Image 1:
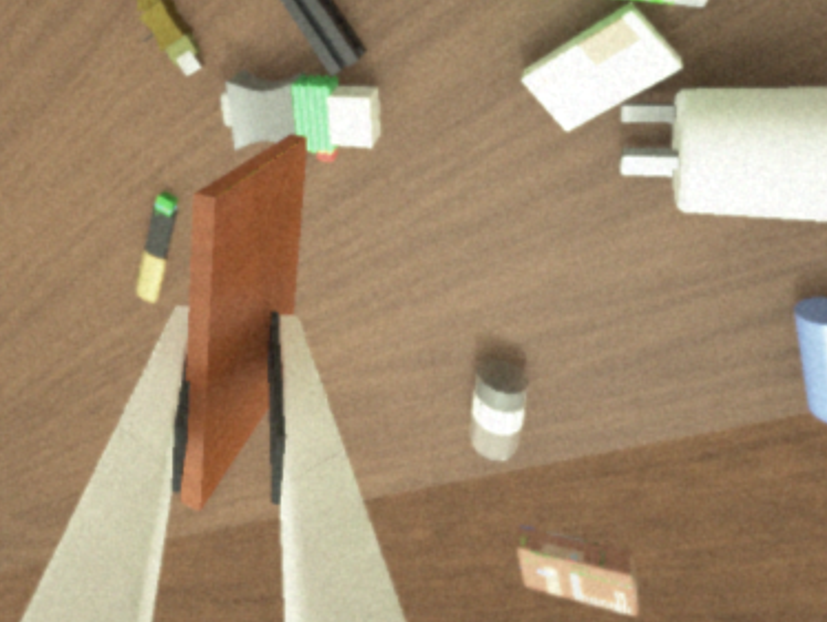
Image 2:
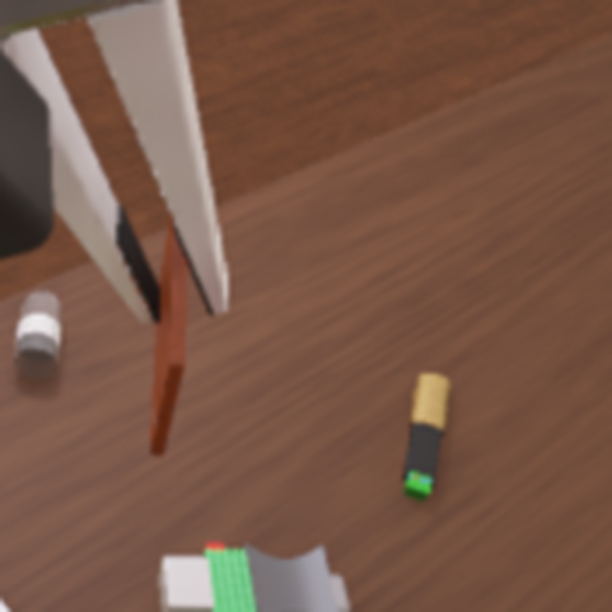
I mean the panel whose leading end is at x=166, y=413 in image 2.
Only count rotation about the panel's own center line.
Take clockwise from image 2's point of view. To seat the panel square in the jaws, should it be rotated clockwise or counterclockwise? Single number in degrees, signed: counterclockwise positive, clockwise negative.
23
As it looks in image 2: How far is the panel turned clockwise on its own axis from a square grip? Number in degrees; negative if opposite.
23
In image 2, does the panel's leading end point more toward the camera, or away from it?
Toward
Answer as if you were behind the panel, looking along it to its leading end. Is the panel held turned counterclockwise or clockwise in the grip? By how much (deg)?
Counterclockwise, 23°
